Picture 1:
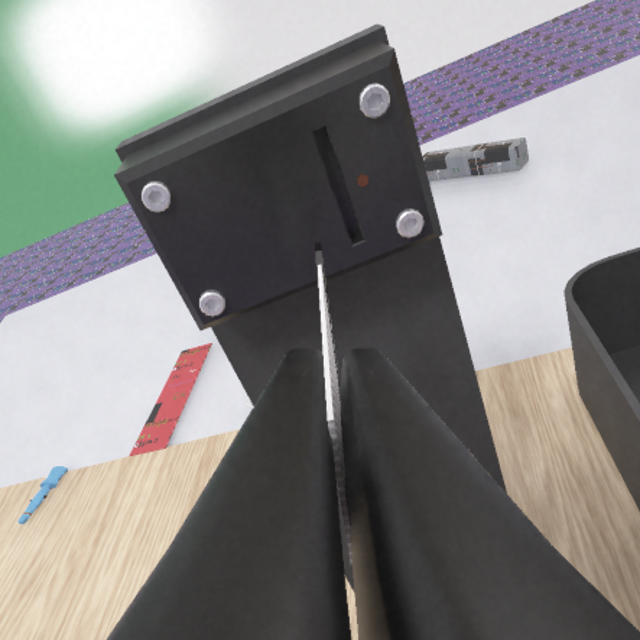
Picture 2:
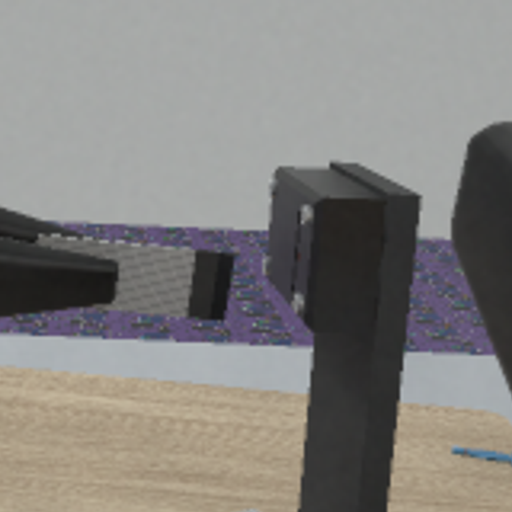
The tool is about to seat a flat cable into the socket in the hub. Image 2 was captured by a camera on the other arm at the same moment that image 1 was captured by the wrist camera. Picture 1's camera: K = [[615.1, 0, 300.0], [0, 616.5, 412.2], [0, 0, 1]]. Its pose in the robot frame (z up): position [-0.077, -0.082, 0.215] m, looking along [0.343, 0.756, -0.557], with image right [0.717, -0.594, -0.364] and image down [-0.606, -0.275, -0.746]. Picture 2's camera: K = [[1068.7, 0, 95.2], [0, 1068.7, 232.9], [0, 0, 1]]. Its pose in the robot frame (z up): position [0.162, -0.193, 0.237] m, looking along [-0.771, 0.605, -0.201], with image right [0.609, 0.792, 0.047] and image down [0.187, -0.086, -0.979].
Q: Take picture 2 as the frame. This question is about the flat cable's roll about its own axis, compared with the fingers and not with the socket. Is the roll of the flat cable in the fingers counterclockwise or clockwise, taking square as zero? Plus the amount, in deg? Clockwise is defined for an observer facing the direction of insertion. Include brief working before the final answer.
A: Across its tip, its midline runs from (224, 320) to (235, 253)
Square in the fingers, that would run from (224, 317) to (235, 256)
So it's rolled about 9° counterclockwise
Answer: Counterclockwise, 9°
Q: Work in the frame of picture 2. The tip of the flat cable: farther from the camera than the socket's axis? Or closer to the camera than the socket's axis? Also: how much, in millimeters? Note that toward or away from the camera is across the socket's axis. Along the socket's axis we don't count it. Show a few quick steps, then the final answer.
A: Picture 2: tip at (229, 287), socket at (296, 253)
Picture 1: tip at (325, 298), socket at (339, 189)
Let g be the gap along the axis, d the offset away from picture 2's camera, and s the offset downward in picture 2
s ≈ 9.4 mm
In picture 2 it looks 16.5 mm out along the axis: 0.97 g + 0.23 d = 16.5
In picture 1 it looks -9.4 mm across the axis (right is positive): -0.99 d + 0.15 s = -9.4
Solving: g = 14.4 mm, d = 10.9 mm
Answer: Farther, 10.9 mm
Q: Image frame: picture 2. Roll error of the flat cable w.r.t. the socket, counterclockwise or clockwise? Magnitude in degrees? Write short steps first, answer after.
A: Across its tip, its midline runs from (224, 320) to (235, 253)
Matched to the socket, that would run from (225, 323) to (234, 250)
So it's rolled about 13° clockwise
Answer: Clockwise, 13°
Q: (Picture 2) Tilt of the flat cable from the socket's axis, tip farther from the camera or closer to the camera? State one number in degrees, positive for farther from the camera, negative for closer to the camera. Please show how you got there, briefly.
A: If it were straight, the flat cable would be seen about 80° from end-on
It's seen about 82° from end-on
Its rear end leans 82 - 80 = 2° farther from the camera, so its tip points closer to the camera
Answer: -2
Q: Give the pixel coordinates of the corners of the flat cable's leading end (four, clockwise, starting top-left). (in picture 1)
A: (314, 242), (320, 242), (335, 349), (330, 349)
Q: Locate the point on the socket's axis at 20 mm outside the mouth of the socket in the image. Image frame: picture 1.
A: (356, 227)
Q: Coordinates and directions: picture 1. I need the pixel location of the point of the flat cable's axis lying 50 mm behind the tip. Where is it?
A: (342, 497)
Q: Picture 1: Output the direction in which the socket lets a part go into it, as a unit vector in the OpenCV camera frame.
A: [-0.07, -0.57, 0.82]
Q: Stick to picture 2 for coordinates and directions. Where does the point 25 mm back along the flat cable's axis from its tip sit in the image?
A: (133, 278)
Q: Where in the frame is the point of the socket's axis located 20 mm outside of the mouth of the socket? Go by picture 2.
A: (216, 250)
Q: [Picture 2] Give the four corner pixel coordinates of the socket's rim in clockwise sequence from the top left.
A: (298, 211), (300, 212), (293, 294), (291, 292)
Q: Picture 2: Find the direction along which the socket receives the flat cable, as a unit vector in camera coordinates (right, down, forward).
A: [1.00, 0.04, 0.05]
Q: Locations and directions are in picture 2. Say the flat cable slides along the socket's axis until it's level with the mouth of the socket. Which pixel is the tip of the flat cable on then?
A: (284, 289)
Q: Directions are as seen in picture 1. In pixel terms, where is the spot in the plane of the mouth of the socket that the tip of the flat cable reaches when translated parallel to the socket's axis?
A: (317, 266)
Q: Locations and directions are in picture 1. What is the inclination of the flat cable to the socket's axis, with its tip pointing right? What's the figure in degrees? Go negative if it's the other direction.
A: 3
